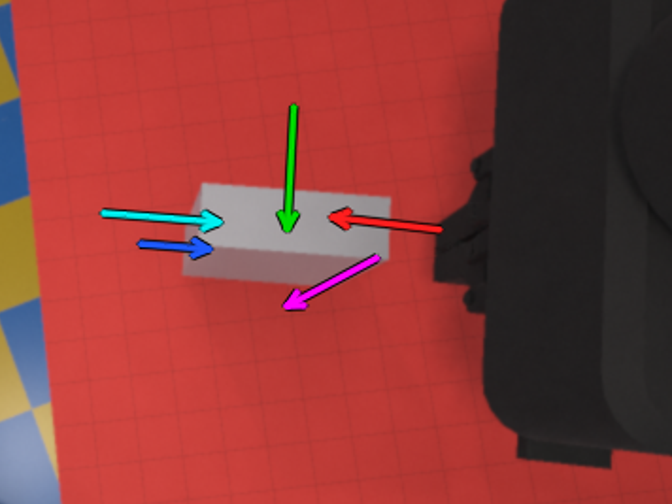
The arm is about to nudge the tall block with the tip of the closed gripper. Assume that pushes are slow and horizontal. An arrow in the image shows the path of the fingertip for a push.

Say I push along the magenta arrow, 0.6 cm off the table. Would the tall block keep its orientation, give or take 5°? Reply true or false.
false
